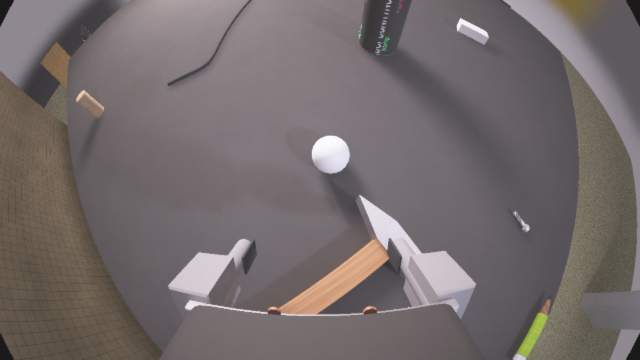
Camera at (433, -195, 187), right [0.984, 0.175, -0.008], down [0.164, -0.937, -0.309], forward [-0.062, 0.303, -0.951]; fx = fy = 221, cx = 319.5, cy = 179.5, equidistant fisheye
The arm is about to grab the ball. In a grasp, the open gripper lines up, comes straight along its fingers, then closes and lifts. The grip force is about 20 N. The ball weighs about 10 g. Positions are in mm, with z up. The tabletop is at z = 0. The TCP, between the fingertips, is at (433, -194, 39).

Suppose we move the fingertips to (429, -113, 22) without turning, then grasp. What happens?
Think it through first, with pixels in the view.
Open fingertips: (280, 148) and (385, 148)
Their height above the table: 22 mm
Way in: clear.
The fingers overlap it by 12 mm from their tips.
Width at the pads: 29 mm
Once gripped, the pads press on it about 15° from head-on.
Weight: about 10 g
Center of mass: (330, 154)
The pads can hold that.
Answer: It's held firmly, and lifts cleanly.

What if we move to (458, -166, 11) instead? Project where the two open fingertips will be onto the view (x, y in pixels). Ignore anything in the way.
(303, 218) and (409, 216)

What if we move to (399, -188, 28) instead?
(221, 228) and (338, 231)
